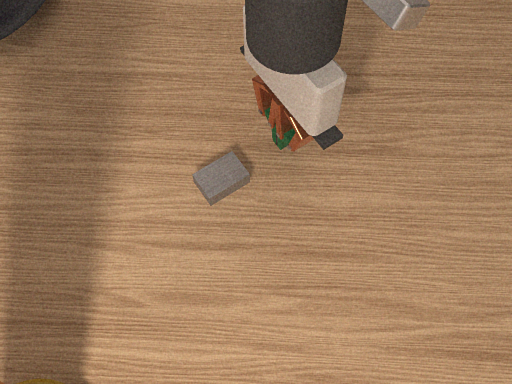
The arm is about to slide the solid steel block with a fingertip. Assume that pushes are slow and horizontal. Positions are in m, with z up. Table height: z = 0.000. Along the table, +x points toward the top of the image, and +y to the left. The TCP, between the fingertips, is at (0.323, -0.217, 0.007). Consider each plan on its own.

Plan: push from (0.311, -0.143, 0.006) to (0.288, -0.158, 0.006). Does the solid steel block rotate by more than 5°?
No

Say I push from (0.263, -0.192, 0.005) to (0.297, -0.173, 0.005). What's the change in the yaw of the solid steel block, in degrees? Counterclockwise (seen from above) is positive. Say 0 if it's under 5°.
47

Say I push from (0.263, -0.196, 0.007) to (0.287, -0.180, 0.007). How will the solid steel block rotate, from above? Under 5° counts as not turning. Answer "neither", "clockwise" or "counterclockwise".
counterclockwise
